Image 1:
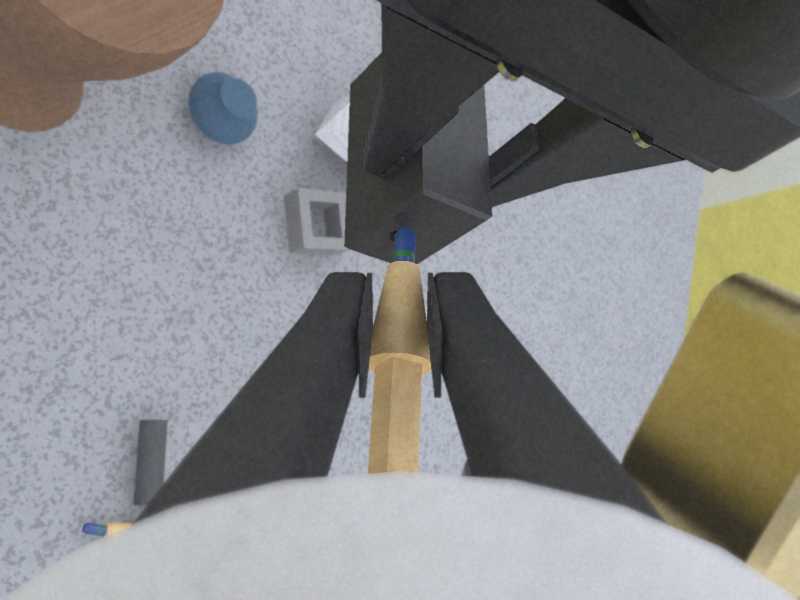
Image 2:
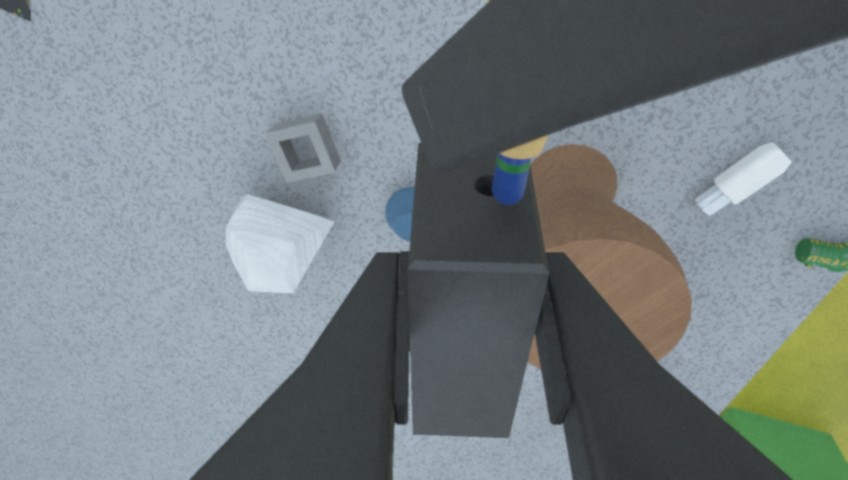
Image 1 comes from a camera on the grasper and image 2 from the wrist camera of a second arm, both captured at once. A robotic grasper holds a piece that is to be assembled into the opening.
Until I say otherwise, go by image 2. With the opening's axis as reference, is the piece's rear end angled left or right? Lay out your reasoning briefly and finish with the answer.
Leading end at [506, 197]
10 mm back along its center line: [517, 141]
If it were straight, that would be at [514, 142]
The difference has a component of 2.7 px right
At about 7.11 px/mm, that's 2.7 / 7.11 = 0.4 mm
Its rear end leans asin(0.4 / 10) = 2° that way, so its leading end points left
So: Right

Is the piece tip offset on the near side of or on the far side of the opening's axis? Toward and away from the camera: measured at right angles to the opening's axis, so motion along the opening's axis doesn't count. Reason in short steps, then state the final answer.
Image 2: leading end at [506, 197], opening at [491, 185]
Image 1: leading end at [405, 231], opening at [400, 236]
Let g be the gap along the axis, d the offset away from image 2's camera, and s the offset to the right in image 2
s ≈ 2.7 mm
In image 2 it looks -1.5 mm out along the axis: 0.79 g + 0.62 d - 0.01 s = -1.5
In image 1 it looks 1.2 mm across the axis (right is positive): -0.69 d - 0.72 s = 1.2
Solving: g = 1.7 mm, d = -4.6 mm
So: Near side

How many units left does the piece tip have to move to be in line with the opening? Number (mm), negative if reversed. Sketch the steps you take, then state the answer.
Leading end at [506, 197], opening at [491, 185]
Gap along the axis ≈ 1.7 mm
Pushed straight in, it lands at [505, 205]
Its miss has a component of 16.8 px right
Scale that way ≈ 6.28 px/mm
Offset = 16.8 / 6.28 = 2.7 mm
So: 2.7

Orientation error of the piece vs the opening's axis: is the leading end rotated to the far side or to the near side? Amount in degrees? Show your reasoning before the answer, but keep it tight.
If it were straight, the piece would be seen about 51° from end-on
It's seen about 53° from end-on
Its rear end leans 53 - 51 = 2° to the far side, so its leading end points to the near side
So: 2 degrees to the near side
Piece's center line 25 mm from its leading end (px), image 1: [400, 332]
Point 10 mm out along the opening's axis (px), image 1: [400, 274]
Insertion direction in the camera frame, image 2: [0.00, 0.72, 0.70]
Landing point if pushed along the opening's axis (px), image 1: [405, 225]

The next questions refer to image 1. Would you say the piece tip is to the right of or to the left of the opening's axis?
Right

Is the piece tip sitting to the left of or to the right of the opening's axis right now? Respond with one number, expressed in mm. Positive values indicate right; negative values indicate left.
1.3
